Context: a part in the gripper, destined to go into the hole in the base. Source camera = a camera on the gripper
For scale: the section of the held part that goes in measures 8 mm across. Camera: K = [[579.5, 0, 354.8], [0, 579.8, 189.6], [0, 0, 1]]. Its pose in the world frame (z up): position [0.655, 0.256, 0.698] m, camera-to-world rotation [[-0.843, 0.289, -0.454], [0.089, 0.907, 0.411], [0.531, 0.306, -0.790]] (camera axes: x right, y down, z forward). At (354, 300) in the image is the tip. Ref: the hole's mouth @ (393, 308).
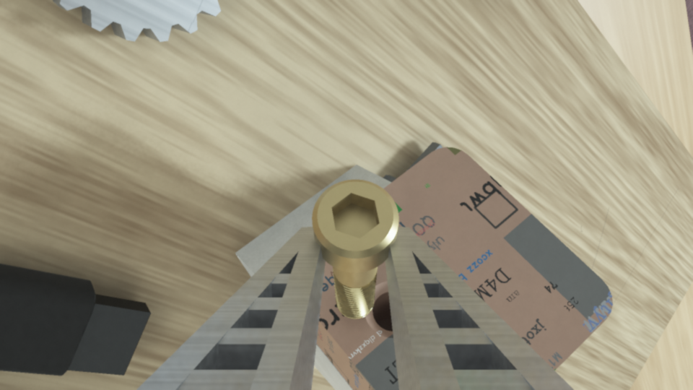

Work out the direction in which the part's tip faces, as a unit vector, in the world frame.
[-0.27, 0.78, -0.56]

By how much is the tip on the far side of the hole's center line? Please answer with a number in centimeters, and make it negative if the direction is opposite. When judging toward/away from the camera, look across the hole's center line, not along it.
+0.03

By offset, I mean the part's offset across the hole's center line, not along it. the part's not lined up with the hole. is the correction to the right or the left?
to the right

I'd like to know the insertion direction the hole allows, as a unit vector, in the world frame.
[-0.27, 0.78, -0.56]

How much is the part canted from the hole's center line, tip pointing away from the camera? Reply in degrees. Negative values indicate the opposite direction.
0

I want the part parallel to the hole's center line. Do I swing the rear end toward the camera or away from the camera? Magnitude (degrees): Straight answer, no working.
0°
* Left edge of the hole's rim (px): (372, 306)
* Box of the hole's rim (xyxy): [372, 288, 413, 329]
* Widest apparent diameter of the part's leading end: 37 px
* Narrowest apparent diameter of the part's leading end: 36 px
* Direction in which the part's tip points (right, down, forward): [0.00, 0.46, 0.89]
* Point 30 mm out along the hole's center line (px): (404, 257)
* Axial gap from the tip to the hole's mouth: 0.16 cm
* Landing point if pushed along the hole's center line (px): (354, 303)
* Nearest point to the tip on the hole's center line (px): (393, 306)
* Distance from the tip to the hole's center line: 0.80 cm
